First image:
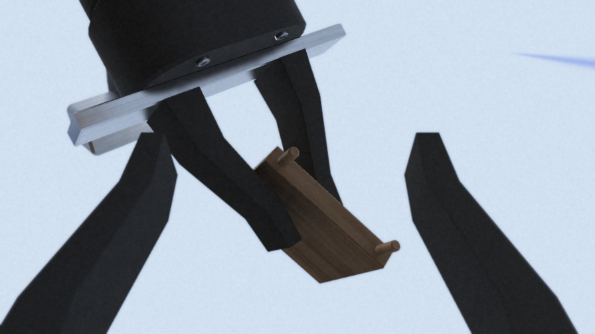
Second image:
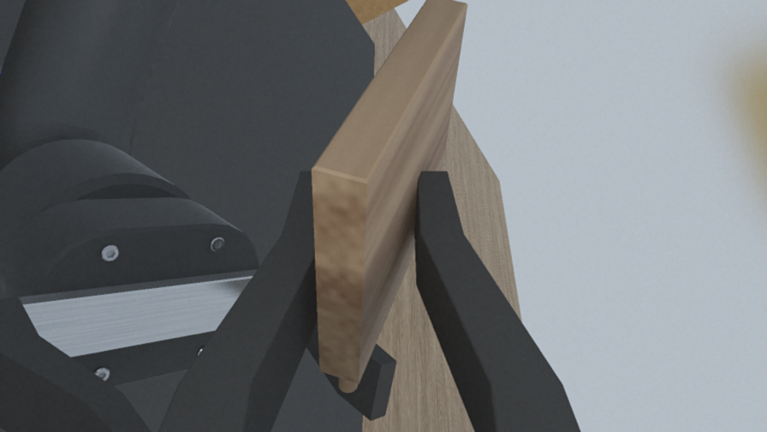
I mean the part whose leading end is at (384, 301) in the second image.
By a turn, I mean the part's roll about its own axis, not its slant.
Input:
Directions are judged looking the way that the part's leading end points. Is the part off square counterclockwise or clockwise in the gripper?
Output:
Clockwise
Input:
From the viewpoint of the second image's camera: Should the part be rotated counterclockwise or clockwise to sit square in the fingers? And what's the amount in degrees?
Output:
Counterclockwise, 19°
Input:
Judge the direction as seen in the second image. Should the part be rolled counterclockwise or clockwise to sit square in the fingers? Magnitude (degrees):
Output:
Counterclockwise, 19°
